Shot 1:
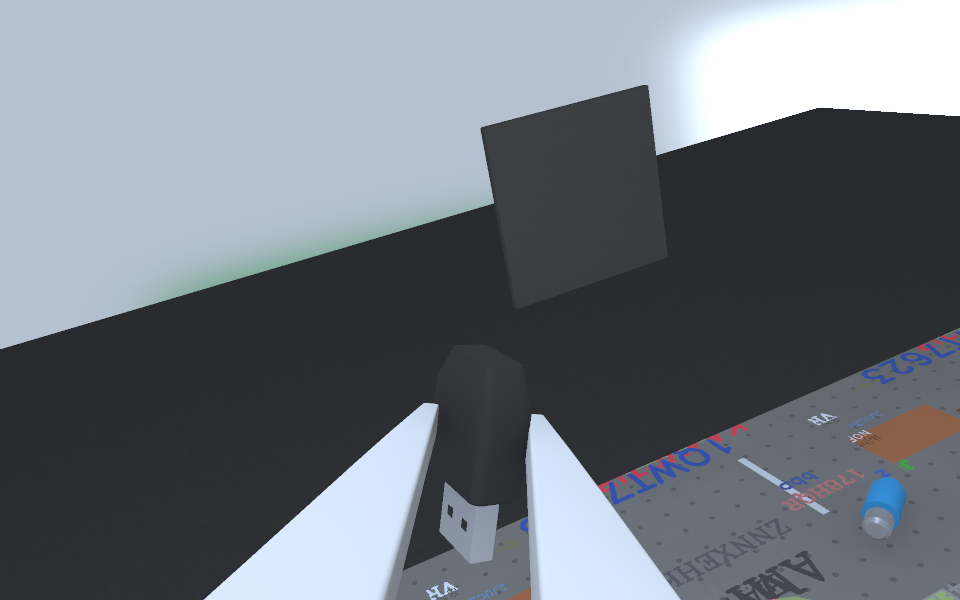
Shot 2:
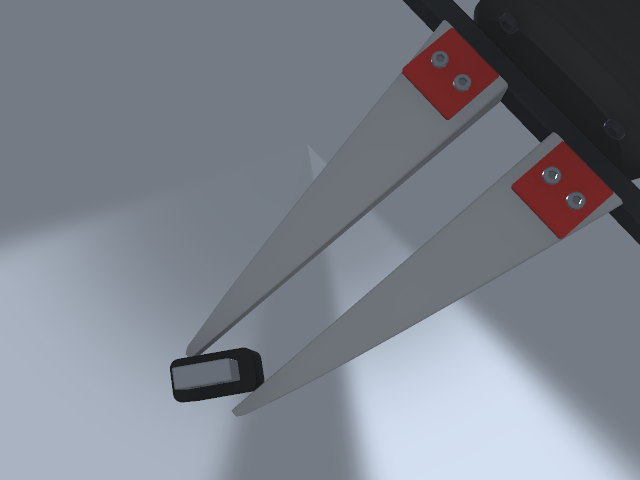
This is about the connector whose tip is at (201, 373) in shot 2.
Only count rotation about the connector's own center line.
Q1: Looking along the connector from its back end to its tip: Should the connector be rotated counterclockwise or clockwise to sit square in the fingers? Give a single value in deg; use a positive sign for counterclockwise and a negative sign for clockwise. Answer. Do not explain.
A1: -30.8
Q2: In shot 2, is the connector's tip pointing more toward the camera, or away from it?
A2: toward
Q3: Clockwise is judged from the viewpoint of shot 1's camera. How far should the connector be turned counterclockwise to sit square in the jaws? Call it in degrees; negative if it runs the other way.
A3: -30.8
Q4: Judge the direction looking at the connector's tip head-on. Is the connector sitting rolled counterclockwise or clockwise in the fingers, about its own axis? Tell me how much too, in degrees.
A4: clockwise, 30.8 degrees
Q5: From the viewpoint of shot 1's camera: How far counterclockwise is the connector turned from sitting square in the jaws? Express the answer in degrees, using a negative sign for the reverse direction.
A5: +30.8
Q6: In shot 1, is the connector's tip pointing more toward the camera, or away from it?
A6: away
